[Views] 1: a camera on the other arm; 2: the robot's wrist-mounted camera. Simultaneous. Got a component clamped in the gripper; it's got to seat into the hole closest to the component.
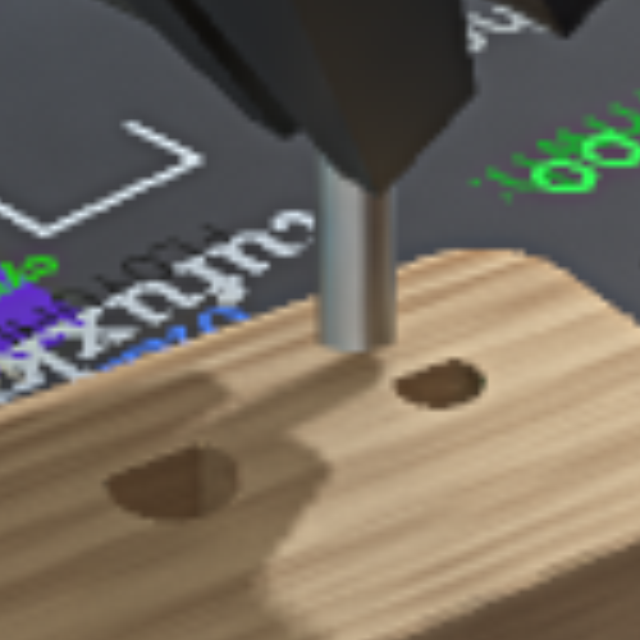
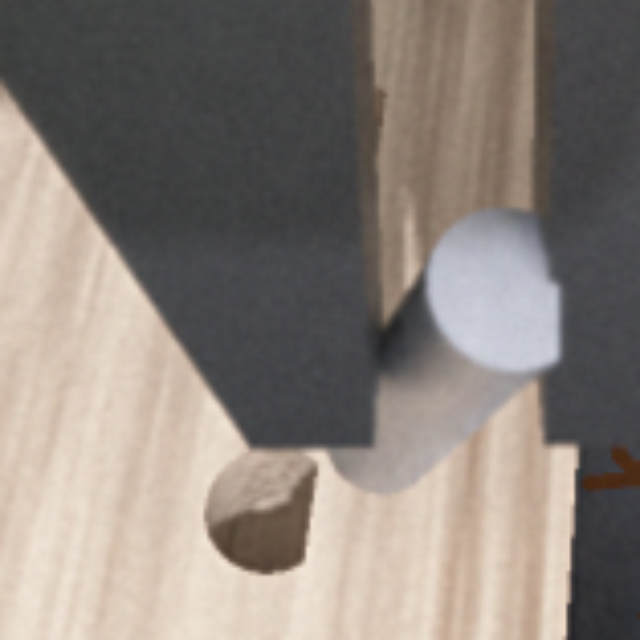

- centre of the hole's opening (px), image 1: x=438, y=382
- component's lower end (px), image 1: x=356, y=339
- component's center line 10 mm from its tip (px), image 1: x=355, y=234
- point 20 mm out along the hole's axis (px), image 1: x=438, y=193
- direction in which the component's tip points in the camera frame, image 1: [0.02, 0.97, 0.23]
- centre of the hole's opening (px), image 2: x=270, y=508
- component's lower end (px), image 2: x=382, y=436
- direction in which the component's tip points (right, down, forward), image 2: [-0.21, 0.32, 0.92]
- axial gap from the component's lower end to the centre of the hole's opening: 2.6 mm
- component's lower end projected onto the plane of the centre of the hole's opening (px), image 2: x=383, y=450
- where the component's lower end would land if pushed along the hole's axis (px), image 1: x=356, y=363
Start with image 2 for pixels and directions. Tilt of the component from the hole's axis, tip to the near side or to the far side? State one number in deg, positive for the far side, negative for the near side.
13
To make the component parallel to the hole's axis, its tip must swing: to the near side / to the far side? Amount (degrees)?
near side, 13°
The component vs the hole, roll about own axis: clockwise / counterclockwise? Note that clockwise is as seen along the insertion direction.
counterclockwise
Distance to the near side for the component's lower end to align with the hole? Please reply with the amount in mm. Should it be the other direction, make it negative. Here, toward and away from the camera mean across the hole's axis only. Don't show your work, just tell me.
2.1
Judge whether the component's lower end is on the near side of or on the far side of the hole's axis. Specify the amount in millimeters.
far side, 2.1 mm
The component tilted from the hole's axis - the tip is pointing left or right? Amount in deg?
left, 10°
